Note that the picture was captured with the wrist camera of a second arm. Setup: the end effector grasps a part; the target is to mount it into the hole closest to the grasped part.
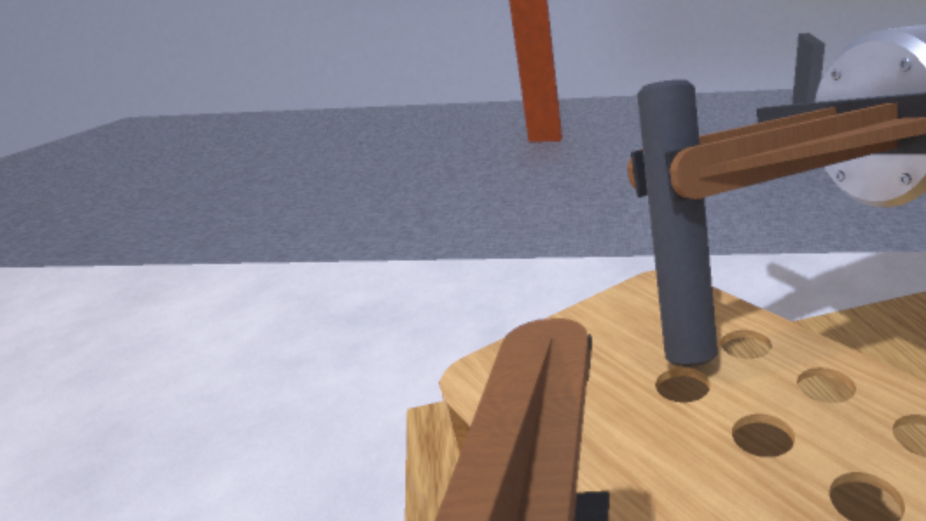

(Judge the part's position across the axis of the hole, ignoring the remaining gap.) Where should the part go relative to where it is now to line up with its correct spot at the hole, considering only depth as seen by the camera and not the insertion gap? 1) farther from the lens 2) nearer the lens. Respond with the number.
2
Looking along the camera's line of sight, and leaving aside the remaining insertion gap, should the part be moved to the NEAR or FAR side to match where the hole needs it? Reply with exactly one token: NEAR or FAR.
NEAR
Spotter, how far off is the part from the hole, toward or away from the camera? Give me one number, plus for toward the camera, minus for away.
-7.9 mm
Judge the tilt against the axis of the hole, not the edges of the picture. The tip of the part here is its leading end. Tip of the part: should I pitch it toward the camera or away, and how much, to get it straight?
Away, 19°
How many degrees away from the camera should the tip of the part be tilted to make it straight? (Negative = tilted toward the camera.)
19°
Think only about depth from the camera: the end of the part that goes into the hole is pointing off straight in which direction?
Toward the camera
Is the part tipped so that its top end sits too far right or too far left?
left
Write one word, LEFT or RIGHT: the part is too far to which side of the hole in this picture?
RIGHT
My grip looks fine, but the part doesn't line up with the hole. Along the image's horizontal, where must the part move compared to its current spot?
To the left of it.
